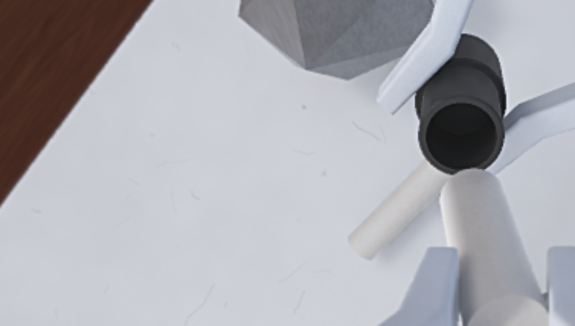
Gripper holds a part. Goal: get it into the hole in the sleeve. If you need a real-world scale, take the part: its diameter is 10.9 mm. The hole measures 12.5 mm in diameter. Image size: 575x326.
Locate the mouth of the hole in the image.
(461, 136)

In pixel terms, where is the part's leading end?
(472, 199)

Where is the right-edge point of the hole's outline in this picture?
(497, 135)

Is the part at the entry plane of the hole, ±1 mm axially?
no

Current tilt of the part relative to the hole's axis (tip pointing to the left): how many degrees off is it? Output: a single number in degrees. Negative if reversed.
5

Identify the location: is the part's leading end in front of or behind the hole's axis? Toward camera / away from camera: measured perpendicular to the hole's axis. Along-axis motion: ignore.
behind

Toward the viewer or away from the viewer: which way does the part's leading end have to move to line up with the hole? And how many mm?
toward, 7.4 mm

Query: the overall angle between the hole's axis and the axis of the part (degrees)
5°
